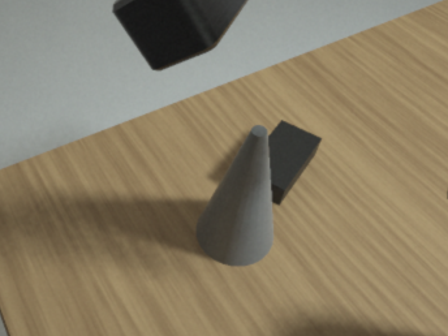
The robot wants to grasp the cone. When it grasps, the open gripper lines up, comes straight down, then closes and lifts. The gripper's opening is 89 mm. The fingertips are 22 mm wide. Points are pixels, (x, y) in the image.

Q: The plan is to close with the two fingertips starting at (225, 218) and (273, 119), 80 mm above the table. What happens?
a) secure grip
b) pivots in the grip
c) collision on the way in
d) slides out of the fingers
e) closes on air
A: a
